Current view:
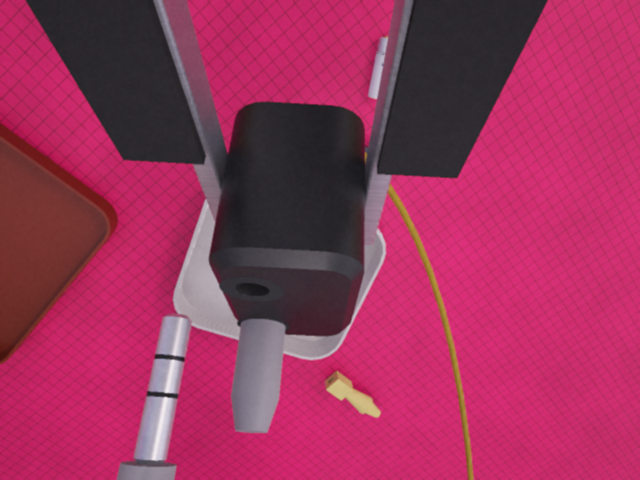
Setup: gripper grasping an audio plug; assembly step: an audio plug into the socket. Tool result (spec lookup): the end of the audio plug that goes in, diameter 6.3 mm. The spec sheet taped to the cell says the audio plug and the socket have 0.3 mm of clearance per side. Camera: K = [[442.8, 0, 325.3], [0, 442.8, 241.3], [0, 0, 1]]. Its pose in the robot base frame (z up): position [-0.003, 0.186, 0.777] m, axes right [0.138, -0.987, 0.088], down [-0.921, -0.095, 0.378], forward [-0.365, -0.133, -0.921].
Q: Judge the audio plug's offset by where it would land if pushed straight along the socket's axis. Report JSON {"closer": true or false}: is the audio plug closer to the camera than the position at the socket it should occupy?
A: {"closer": false}
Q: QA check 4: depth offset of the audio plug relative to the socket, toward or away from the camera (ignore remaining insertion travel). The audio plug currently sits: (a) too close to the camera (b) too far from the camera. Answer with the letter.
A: b
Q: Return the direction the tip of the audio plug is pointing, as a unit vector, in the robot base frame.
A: [0.72, -0.03, -0.69]
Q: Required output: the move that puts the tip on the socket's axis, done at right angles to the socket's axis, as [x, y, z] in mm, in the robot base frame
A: [13.7, -16.1, 12.1]
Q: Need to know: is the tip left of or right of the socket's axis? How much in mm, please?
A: left, 14 mm
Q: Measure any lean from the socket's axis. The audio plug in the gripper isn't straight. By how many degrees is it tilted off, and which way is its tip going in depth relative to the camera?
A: 6°, tip toward the camera
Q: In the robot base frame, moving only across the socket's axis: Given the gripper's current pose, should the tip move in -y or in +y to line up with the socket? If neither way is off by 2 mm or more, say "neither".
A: -y
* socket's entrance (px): (252,289)
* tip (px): (178,315)
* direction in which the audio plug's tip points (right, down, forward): [0.07, -0.92, 0.38]
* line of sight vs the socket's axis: 69°
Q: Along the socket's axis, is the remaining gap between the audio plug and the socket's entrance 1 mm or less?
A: yes
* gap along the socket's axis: 1 mm
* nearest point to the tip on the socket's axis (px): (251,294)
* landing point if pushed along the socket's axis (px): (179,311)
